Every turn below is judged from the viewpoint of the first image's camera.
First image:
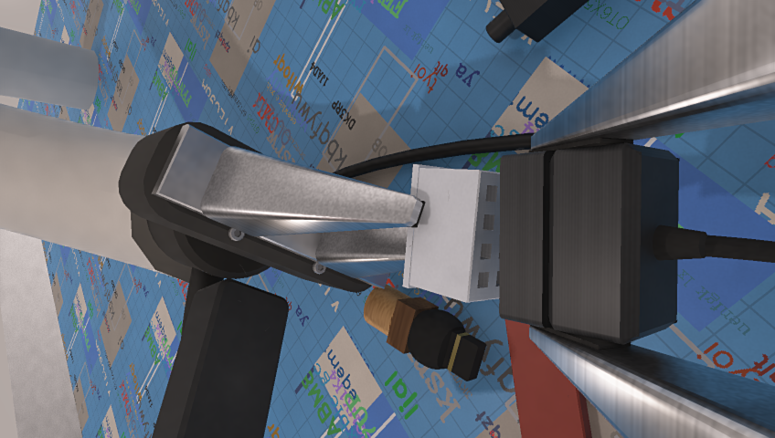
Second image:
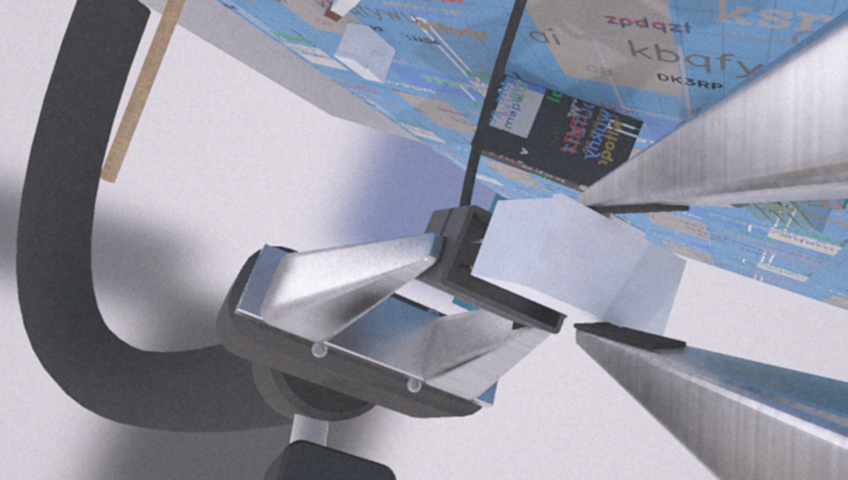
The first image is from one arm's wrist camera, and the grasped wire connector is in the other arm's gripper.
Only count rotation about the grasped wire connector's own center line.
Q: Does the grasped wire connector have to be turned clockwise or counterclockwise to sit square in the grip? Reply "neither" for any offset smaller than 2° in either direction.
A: Clockwise
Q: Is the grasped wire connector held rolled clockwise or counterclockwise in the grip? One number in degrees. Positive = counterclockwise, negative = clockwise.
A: 21
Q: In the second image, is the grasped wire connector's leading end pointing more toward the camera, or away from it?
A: Away
